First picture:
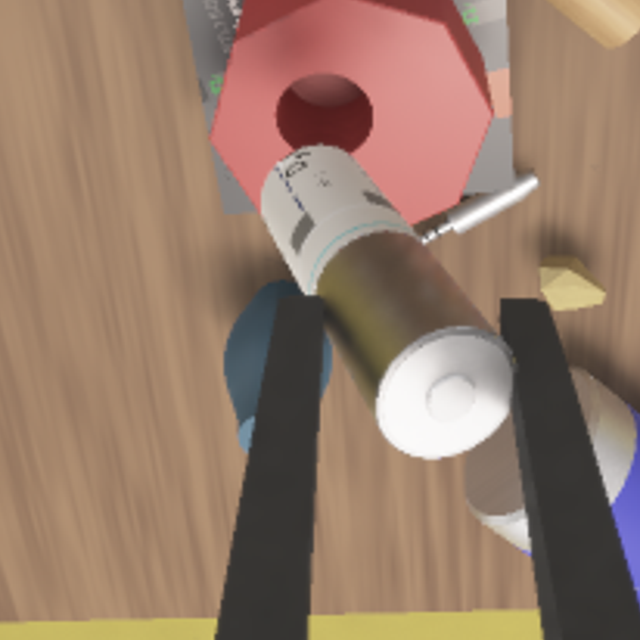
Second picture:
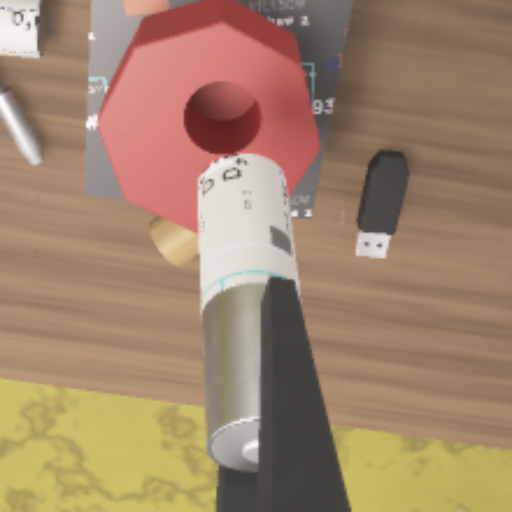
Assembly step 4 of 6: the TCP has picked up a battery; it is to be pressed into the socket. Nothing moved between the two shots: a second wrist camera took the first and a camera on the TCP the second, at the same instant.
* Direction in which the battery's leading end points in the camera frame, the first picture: [-0.29, -0.40, 0.87]
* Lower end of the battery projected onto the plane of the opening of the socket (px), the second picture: (239, 120)
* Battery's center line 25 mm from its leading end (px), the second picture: (247, 265)
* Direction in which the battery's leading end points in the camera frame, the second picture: [-0.03, -0.77, 0.64]
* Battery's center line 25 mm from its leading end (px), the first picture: (353, 253)
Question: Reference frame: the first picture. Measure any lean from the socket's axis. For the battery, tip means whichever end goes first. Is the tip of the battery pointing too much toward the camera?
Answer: No
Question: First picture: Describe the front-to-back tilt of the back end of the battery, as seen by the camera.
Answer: Leaning toward the camera
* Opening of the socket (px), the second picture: (222, 118)
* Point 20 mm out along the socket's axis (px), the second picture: (222, 147)
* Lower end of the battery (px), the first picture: (314, 196)
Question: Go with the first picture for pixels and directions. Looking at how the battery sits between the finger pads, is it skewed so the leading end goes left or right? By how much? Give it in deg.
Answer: 17.7° left
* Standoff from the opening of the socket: 41.7 mm
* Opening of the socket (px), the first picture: (324, 117)
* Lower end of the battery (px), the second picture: (241, 185)
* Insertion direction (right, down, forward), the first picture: [0.01, -0.52, 0.85]
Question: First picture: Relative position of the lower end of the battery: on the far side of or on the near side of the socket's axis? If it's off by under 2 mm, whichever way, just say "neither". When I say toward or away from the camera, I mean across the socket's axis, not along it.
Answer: Near side
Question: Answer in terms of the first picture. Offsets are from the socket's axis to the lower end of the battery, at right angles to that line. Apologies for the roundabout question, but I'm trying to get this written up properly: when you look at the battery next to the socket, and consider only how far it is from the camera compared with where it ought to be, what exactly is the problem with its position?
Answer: It's too close to the camera
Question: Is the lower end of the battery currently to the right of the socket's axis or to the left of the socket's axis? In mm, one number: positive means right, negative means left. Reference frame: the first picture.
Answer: -0.9
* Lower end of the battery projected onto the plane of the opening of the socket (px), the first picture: (322, 98)
